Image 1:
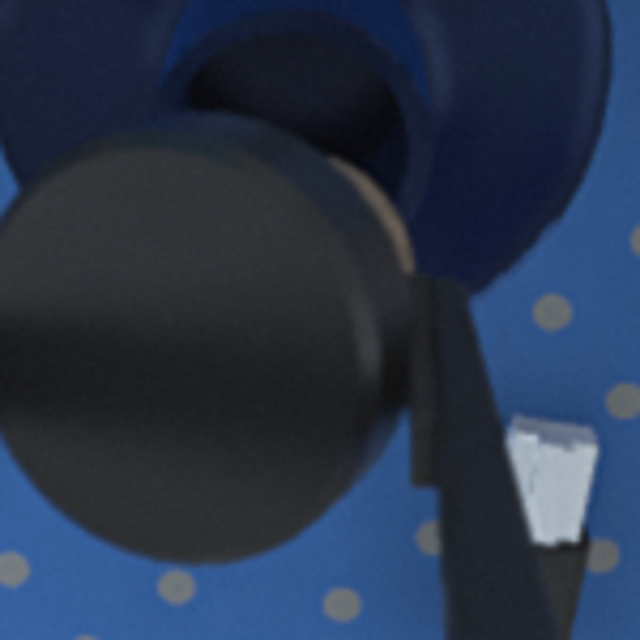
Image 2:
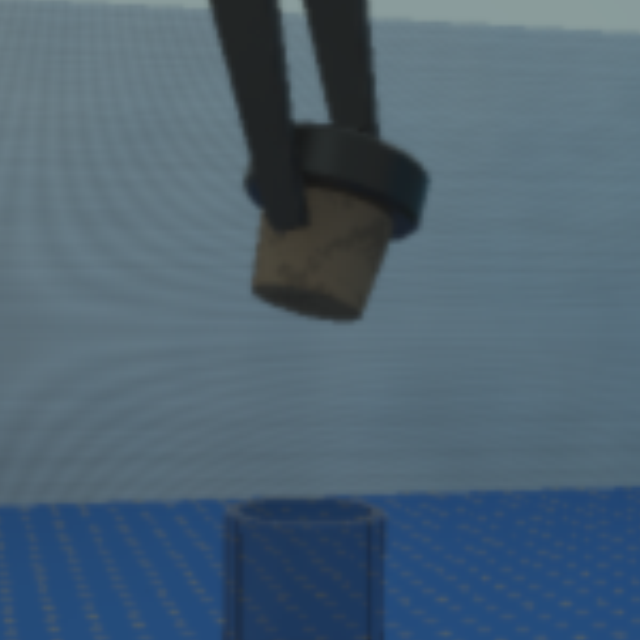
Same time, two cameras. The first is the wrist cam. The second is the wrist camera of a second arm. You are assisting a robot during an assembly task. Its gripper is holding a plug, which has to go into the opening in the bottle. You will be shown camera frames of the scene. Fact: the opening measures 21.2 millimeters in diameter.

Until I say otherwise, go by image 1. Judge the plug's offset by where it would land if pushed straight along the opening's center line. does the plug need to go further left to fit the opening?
yes
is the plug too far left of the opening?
no
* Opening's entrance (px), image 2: (305, 510)
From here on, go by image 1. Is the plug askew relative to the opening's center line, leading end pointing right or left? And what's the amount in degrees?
20° right
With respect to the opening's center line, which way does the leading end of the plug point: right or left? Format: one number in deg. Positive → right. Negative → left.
+20
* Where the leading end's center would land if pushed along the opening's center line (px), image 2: (303, 512)
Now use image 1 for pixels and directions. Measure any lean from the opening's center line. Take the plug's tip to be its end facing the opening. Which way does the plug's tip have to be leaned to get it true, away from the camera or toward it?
Toward
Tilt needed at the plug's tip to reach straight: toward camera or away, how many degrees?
Toward, 4°
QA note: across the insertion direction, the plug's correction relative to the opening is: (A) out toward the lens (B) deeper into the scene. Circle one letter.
B
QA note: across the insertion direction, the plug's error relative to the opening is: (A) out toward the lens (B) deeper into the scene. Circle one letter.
A
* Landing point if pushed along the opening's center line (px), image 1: (309, 143)
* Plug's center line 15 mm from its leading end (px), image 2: (328, 213)
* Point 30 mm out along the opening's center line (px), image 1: (276, 263)
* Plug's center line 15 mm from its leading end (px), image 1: (221, 318)
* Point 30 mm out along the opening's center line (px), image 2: (307, 320)
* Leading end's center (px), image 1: (300, 268)
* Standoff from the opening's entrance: 32.7 mm
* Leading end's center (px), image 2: (306, 303)
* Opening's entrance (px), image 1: (288, 149)
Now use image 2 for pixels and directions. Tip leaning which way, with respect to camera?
Toward the camera.
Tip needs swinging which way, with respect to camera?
Away from the camera.
